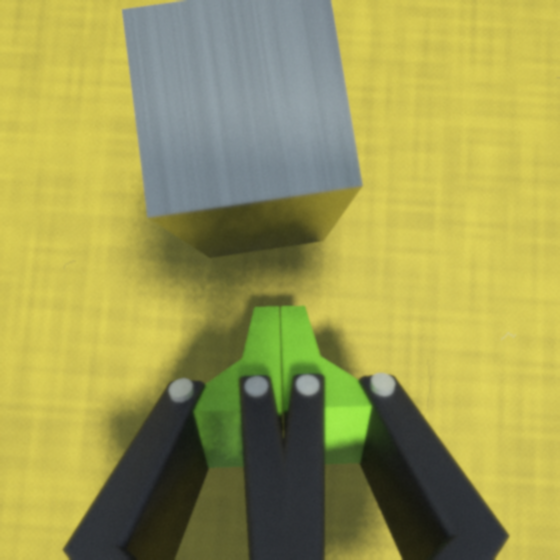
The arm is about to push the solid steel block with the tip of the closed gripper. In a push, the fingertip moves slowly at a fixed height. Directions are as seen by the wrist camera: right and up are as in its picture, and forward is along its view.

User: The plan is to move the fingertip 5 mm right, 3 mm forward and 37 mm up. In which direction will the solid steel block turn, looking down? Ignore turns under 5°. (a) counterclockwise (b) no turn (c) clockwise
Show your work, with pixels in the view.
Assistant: The push goes from (280, 334) to (297, 211).
In the view, it goes mostly up.
The center of mass is at (252, 158). Projected to the push's height, it's at (255, 177).
The push's line passes right of the center of mass.
Pushing up, right of the center of mass, turns it counterclockwise.
Answer: a

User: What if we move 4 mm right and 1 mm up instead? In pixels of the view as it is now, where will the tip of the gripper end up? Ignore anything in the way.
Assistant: (294, 330)

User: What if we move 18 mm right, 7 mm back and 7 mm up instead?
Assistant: (345, 314)

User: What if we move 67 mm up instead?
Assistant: (280, 107)
